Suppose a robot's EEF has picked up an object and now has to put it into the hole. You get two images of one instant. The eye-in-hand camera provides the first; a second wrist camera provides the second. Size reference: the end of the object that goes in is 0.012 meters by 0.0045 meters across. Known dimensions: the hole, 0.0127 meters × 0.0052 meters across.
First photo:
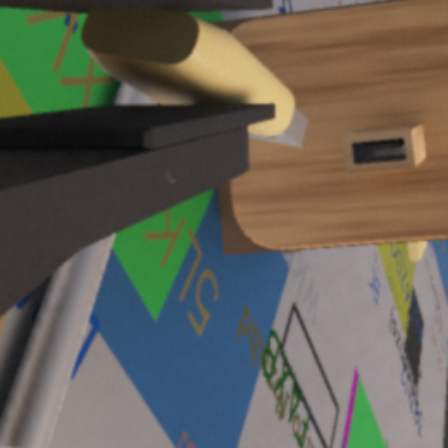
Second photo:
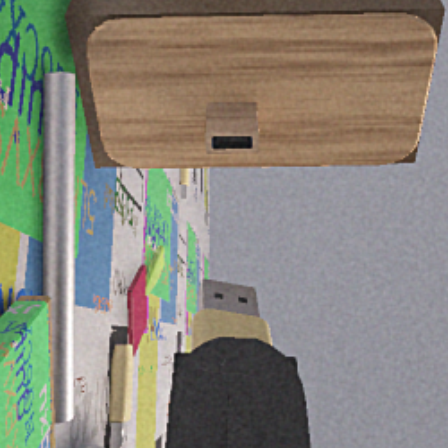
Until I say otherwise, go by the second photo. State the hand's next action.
Tilt the object's rear end 4° to the left and 19° away from the viewer, pivoting on its tip. Turn it 16° anticlockwise, as seen from its rear end. Shift the object 1.2 mm to the right and 12.5 mm away from the viewer. Then push it straight in.

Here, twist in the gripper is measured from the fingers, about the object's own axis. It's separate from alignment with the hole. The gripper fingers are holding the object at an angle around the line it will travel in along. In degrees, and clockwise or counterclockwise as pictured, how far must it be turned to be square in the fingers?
11 degrees, counterclockwise

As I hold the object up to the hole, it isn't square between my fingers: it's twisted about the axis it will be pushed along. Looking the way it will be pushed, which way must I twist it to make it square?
Counterclockwise
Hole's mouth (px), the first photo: (378, 151)
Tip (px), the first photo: (267, 126)
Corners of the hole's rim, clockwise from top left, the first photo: (351, 142), (404, 137), (406, 160), (353, 164)
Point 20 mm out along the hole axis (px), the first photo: (357, 164)
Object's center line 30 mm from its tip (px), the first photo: (179, 61)
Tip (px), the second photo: (226, 291)
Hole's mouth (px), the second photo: (232, 142)
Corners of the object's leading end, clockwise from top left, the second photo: (202, 277), (255, 287), (250, 304), (197, 295)
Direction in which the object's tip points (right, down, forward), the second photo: [-0.06, -0.29, 0.95]
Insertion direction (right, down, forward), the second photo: [0.00, -0.59, 0.81]
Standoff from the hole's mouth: 64.1 mm
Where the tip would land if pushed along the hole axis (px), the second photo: (228, 111)
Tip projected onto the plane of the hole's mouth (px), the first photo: (369, 98)
